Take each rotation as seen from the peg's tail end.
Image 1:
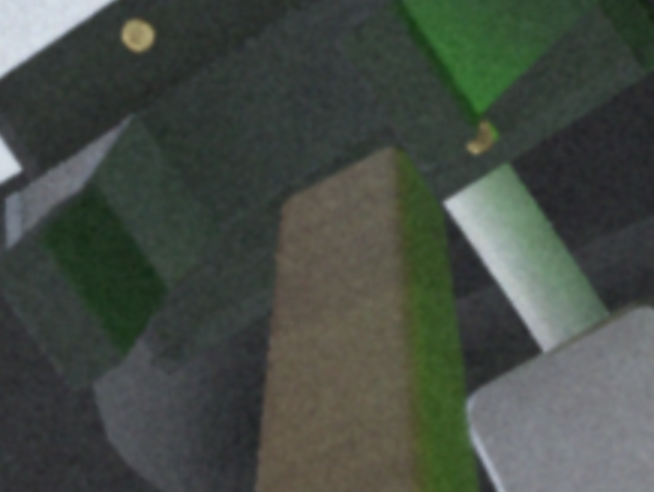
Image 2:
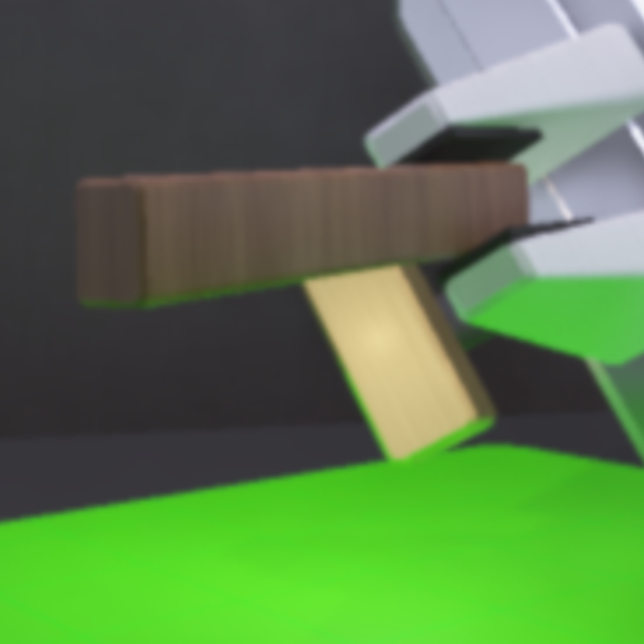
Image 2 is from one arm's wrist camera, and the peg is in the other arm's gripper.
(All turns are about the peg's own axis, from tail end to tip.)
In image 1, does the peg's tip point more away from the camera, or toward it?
away
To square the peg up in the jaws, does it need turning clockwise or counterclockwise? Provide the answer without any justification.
clockwise
